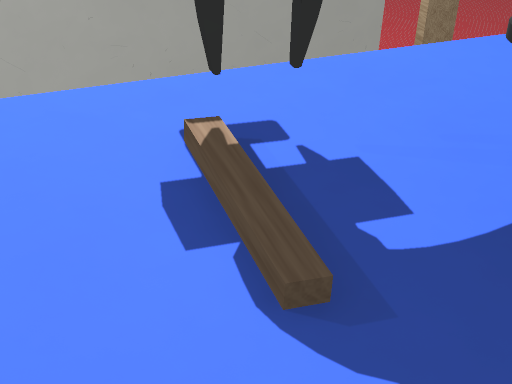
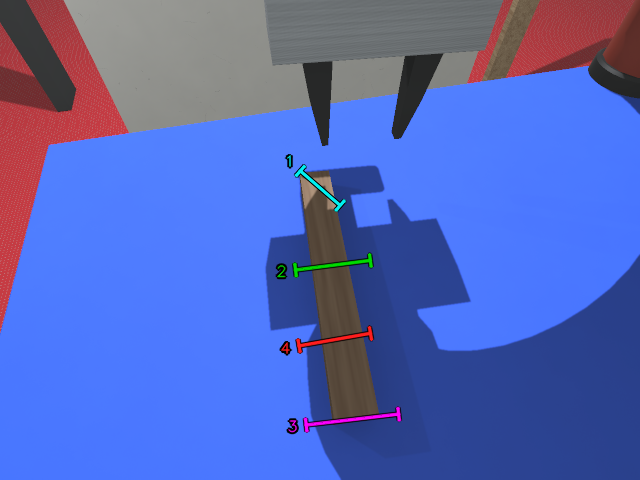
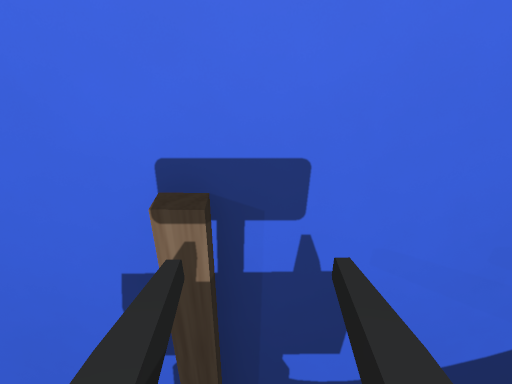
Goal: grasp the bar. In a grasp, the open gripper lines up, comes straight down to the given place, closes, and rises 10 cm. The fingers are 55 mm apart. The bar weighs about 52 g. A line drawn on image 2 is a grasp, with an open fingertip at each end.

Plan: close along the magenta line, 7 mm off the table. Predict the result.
It's held firmly, and lifts cleanly.
